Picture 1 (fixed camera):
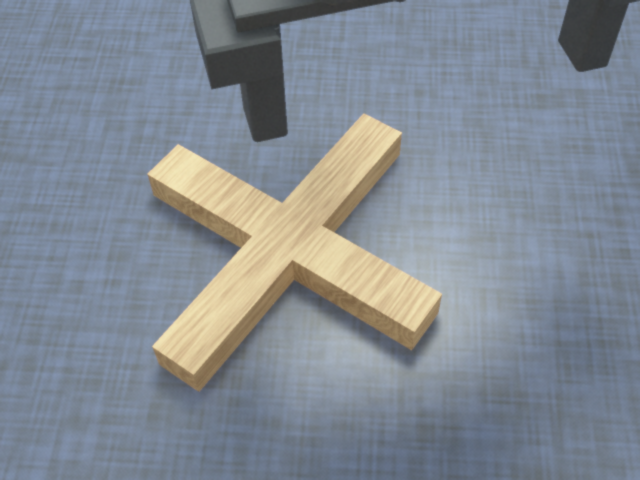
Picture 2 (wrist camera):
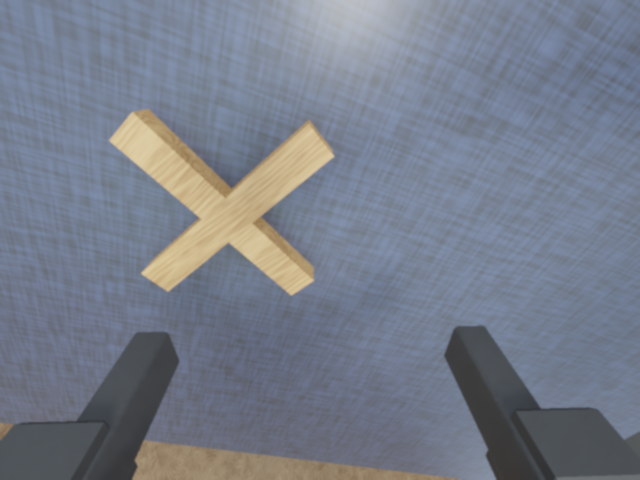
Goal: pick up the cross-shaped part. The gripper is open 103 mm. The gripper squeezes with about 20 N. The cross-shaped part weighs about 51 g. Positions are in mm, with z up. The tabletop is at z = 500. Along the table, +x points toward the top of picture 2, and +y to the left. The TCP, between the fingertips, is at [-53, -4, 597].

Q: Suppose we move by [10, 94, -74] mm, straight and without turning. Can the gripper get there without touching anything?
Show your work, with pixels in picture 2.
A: Path of the gripper's tip: [313, 344] to [149, 228]
Height above the table: 97 mm to 22 mm
Nothing is in the way.
Answer: Yes.

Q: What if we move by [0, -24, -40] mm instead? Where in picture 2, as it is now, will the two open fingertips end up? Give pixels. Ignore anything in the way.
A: [256, 278] and [460, 275]

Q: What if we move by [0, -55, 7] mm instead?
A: [324, 359] and [605, 353]

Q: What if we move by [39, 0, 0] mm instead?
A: [139, 261] and [478, 257]

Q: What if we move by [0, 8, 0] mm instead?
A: [152, 348] and [427, 342]

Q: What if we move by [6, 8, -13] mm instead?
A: [164, 309] and [418, 305]

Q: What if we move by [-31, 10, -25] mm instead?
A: [191, 346] and [393, 342]

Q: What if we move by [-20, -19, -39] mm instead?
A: [253, 309] and [444, 306]

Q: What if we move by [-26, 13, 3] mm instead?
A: [157, 396] and [406, 390]
